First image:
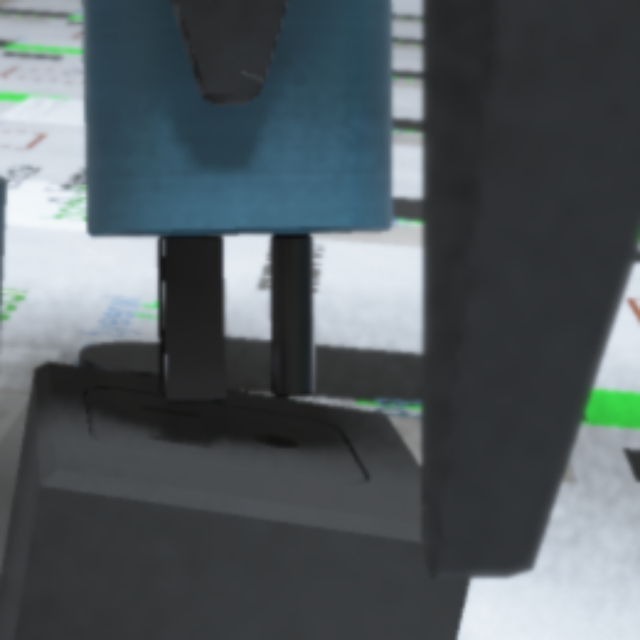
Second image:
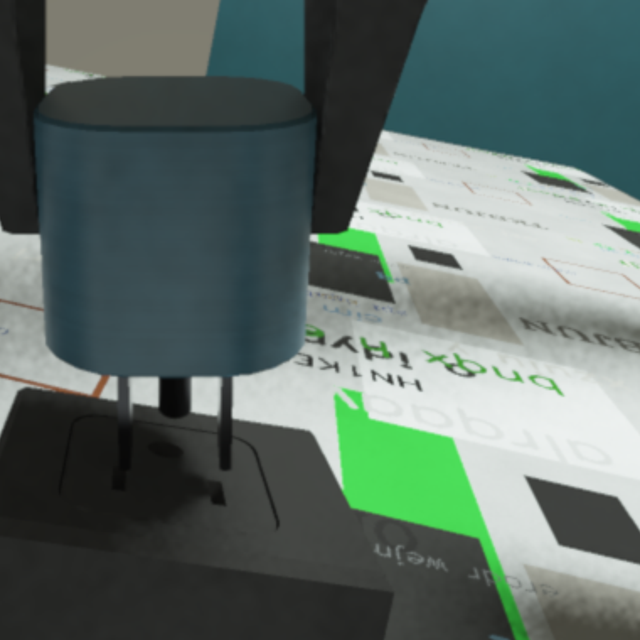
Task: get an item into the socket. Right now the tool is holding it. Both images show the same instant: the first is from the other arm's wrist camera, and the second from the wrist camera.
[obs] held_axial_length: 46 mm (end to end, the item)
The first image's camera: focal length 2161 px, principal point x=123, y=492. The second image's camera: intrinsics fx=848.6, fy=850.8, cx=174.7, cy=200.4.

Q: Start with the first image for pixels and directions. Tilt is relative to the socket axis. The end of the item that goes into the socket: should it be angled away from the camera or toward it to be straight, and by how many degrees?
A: Away from the camera, 9°
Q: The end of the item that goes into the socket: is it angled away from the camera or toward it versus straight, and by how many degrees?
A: Toward the camera, 9°
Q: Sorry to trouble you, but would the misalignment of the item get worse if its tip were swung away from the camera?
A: No
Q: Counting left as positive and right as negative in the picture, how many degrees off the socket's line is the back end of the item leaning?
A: 12°
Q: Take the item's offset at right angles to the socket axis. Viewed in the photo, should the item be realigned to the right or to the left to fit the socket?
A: Left
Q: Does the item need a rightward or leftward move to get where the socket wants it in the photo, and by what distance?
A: Leftward, 1.0 mm
